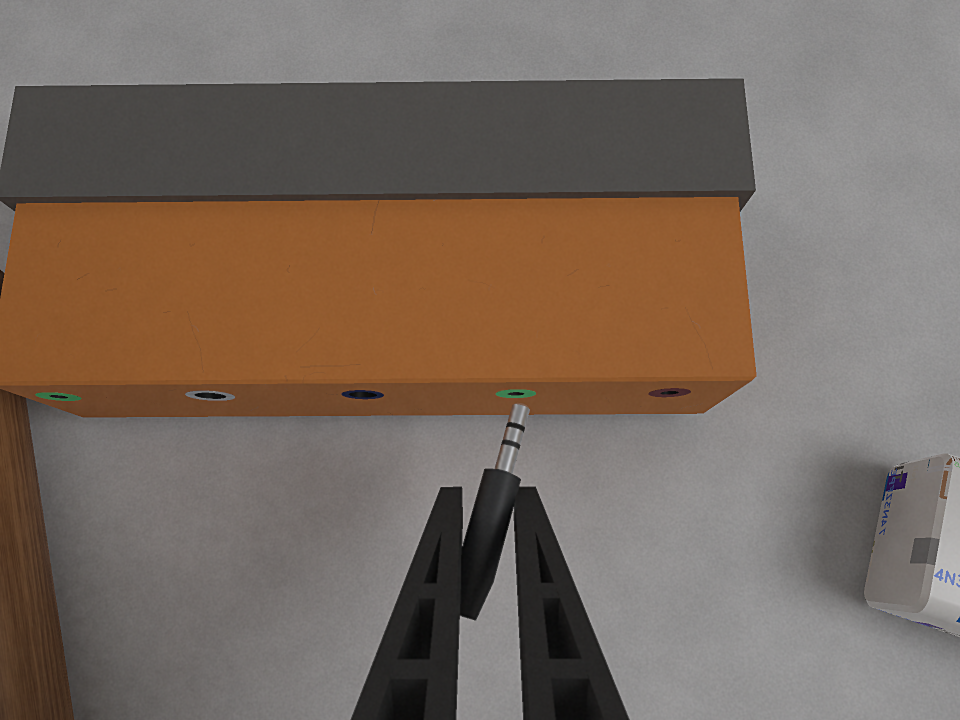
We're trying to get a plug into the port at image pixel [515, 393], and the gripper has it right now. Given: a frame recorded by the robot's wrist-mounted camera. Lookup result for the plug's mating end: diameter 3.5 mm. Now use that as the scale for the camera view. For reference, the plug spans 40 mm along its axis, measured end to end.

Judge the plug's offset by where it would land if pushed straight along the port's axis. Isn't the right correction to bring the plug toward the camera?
No
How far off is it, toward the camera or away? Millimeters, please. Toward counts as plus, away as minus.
+21.5 mm
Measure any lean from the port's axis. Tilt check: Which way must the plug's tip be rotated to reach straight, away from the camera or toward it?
The tip must be rotated 6.5° toward the camera.
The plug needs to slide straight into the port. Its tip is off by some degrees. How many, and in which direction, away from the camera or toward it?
6.5 degrees, away from the camera.
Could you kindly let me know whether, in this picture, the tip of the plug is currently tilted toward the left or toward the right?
The tip is tilted toward the right.
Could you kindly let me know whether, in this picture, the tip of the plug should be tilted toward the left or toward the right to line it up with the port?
The tip should be tilted toward the left.
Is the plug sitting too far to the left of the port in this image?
No
